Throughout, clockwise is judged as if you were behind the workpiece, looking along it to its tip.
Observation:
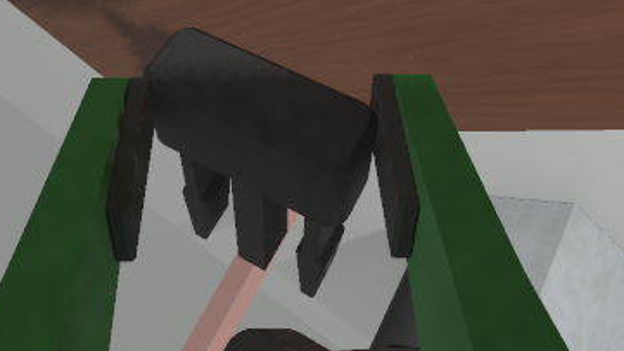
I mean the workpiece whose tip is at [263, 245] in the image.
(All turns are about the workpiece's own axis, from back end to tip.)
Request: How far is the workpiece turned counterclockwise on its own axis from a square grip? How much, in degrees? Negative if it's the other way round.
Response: -30
